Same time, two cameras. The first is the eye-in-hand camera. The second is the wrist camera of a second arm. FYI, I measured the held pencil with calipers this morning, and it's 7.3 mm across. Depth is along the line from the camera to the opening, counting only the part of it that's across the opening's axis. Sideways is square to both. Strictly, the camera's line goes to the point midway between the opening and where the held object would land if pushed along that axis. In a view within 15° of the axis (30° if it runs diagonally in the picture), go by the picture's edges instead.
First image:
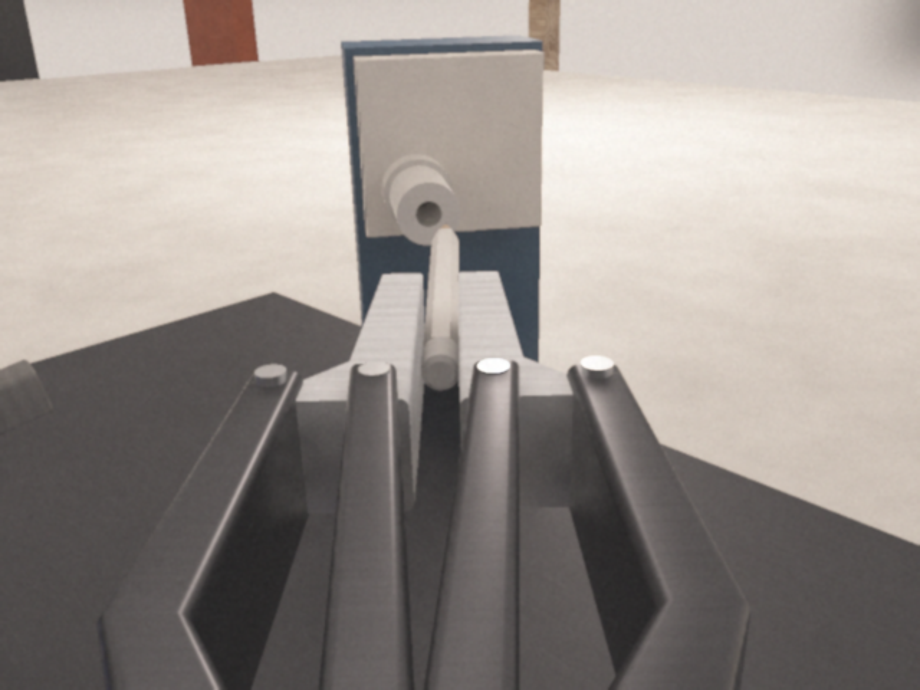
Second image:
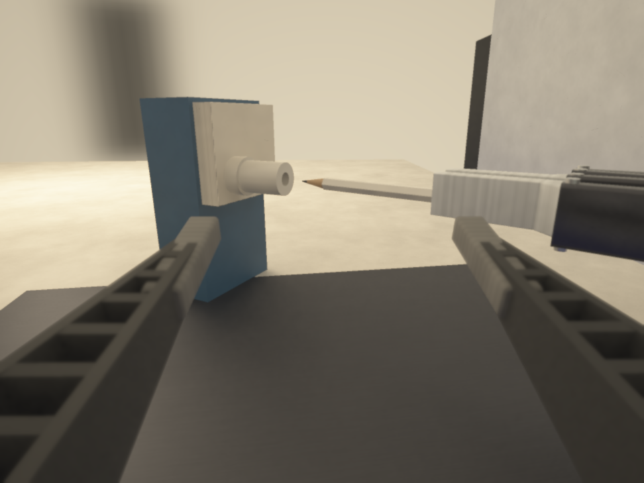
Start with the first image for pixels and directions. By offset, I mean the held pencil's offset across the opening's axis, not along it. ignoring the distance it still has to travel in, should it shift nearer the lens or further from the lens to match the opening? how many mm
nearer the lens, 3 mm

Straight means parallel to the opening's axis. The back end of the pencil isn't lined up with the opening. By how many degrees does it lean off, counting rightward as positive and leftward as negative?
-8°

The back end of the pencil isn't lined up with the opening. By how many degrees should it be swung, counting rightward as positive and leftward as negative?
+8°
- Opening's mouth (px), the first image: (428, 214)
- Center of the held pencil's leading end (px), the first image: (445, 224)
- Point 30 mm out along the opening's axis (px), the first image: (442, 240)
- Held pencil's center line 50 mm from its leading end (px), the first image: (443, 277)
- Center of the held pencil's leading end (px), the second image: (302, 181)
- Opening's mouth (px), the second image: (285, 179)
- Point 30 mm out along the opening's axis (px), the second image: (331, 182)
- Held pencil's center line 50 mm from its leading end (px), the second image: (377, 189)
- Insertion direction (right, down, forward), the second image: [-0.89, -0.13, 0.43]
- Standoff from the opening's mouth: 9 mm
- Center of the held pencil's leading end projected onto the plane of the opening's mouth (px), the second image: (288, 180)
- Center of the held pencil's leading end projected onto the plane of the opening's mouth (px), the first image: (441, 216)
